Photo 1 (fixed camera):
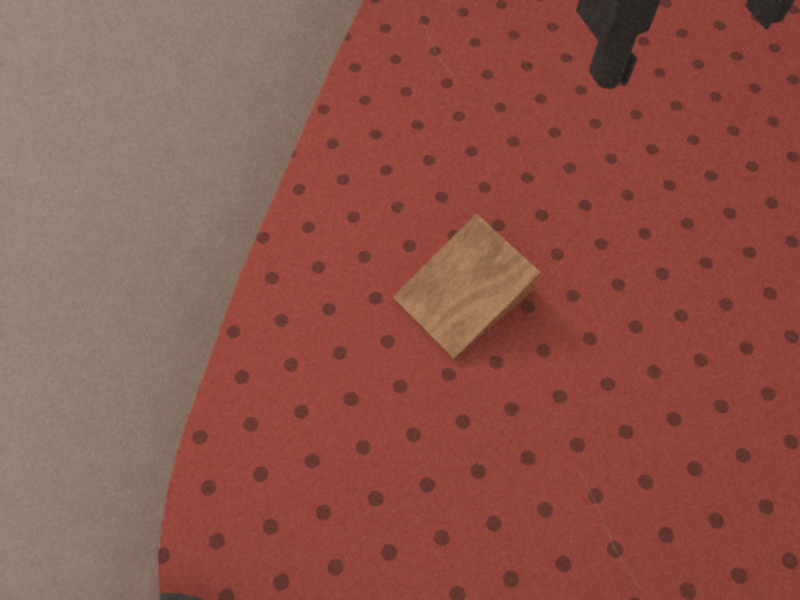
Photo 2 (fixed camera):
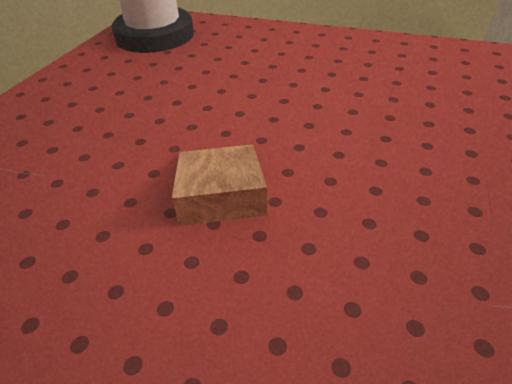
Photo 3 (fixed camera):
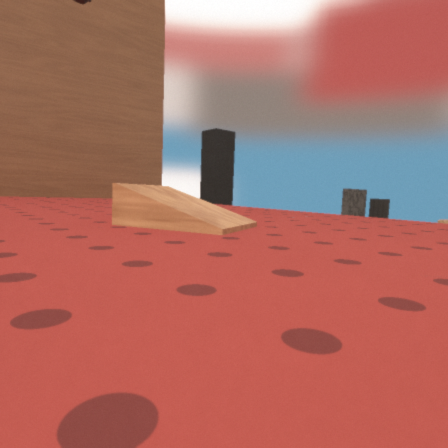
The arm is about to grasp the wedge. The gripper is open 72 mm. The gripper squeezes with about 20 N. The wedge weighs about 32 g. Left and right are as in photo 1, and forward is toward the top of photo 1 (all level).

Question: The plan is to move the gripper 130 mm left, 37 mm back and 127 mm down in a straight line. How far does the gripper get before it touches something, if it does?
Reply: All the way
